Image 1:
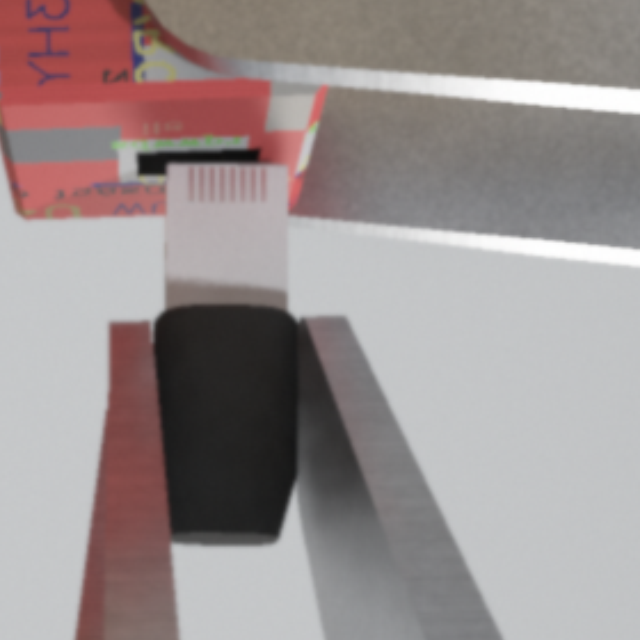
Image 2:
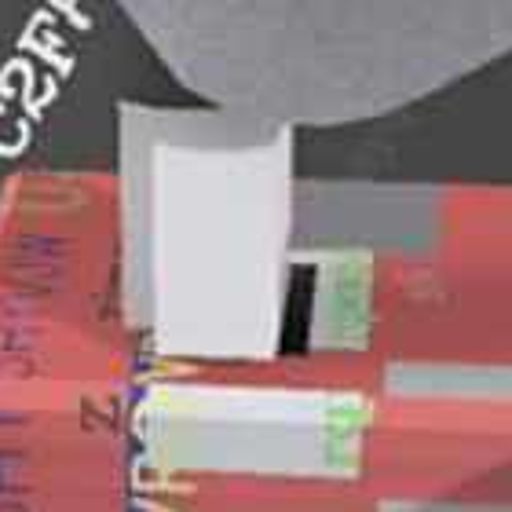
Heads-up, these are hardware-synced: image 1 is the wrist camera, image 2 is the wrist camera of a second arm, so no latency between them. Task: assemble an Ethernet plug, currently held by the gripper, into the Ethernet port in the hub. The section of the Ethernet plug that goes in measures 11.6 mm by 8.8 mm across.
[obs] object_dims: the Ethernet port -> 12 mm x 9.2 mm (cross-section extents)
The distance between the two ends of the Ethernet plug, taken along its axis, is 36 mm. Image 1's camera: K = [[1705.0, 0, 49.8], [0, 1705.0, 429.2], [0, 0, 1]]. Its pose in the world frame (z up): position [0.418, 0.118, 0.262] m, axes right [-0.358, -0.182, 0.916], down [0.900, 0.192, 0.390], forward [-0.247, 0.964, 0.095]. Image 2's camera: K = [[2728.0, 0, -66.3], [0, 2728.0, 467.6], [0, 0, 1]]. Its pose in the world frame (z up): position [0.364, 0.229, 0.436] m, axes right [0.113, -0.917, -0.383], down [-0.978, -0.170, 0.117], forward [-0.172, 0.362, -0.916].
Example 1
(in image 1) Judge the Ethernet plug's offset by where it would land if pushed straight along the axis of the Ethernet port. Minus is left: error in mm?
3 mm
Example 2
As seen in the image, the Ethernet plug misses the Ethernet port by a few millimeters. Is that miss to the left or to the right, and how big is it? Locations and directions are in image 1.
To the right, 3 mm
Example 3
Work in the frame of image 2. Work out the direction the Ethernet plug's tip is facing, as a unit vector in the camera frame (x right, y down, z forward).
[0.05, 0.88, 0.47]
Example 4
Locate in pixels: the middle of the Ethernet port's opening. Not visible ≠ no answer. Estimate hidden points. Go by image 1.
(197, 162)
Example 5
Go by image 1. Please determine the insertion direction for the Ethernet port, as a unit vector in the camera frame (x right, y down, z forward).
[-0.02, -0.98, 0.19]
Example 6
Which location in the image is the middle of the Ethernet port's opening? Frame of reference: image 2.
(253, 306)
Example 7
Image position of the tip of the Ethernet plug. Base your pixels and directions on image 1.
(225, 173)
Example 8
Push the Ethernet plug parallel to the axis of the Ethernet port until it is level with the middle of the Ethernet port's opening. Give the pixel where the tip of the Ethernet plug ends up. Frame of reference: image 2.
(224, 327)
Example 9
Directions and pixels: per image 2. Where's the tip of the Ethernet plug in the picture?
(224, 316)
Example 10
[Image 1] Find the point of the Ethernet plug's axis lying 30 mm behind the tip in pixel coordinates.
(223, 473)
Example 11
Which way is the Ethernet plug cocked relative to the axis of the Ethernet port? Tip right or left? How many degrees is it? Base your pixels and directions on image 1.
right, 2°
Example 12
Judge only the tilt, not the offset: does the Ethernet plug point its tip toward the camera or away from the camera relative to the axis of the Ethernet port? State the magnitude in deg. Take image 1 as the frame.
toward, 1°
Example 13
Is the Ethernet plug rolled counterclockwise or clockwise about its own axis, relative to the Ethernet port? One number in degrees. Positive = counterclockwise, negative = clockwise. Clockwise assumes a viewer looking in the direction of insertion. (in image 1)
-1
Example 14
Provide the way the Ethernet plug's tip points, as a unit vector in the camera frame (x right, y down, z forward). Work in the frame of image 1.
[0.03, -0.98, 0.17]
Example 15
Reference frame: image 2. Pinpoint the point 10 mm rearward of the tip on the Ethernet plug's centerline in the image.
(224, 153)
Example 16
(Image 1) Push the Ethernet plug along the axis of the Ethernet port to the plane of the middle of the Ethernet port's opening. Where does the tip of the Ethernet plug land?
(225, 166)
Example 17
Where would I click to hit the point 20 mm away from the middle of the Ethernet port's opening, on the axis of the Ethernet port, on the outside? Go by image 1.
(204, 360)
